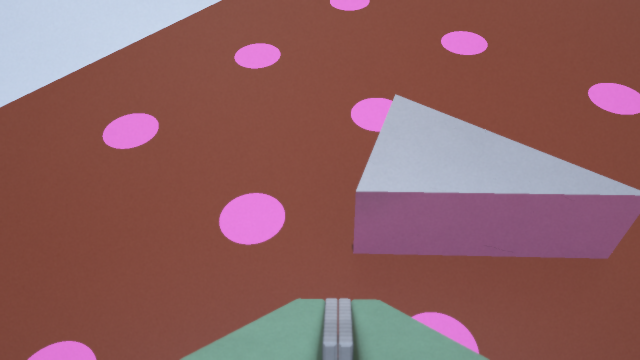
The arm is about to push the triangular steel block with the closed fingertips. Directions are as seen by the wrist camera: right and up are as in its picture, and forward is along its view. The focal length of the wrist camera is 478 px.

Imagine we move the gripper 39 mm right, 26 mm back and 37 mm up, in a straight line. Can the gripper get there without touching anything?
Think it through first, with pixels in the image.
Path of the gripper's tip: (337, 338) to (615, 140)
Height above the table: 12 mm to 55 mm
Nothing is in the way.
Answer: Yes.

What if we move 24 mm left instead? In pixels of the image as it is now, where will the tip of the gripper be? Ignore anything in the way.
(218, 338)

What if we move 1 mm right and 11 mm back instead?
(347, 359)
